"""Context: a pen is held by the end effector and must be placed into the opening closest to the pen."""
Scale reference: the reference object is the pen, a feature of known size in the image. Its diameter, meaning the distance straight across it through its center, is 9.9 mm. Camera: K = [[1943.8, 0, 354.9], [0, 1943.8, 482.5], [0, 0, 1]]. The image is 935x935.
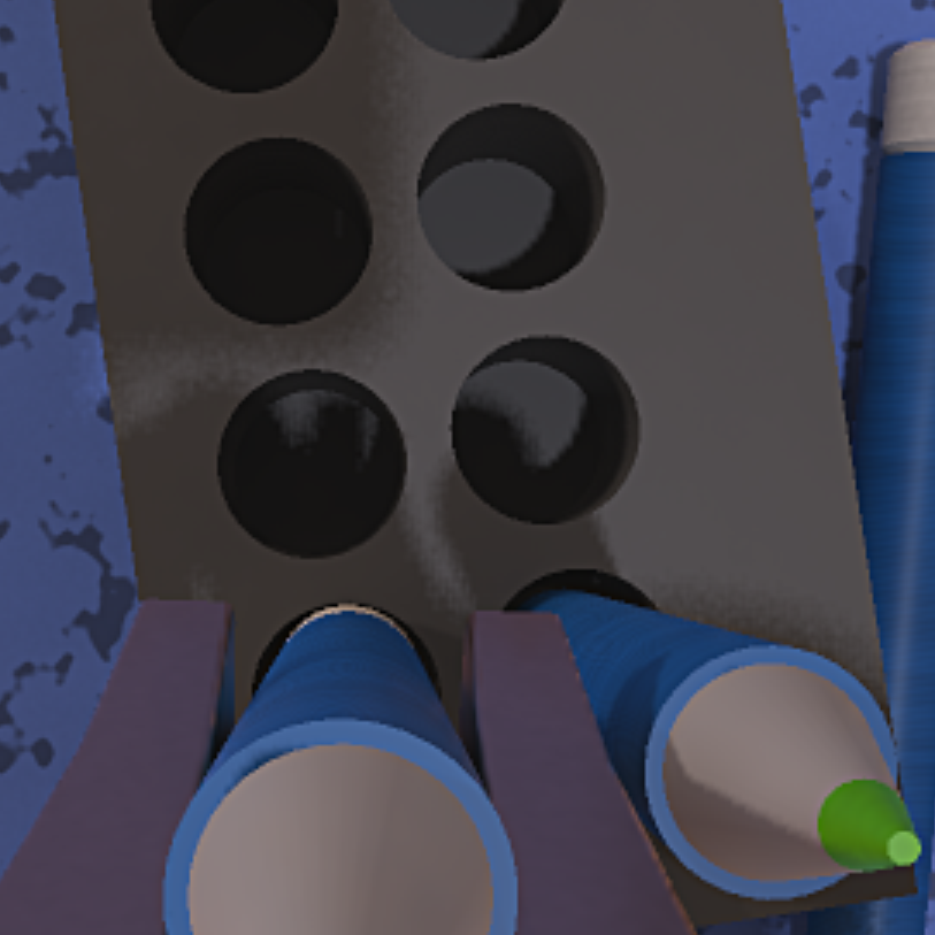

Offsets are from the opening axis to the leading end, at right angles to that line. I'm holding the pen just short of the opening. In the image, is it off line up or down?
up
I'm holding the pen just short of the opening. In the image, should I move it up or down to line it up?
down
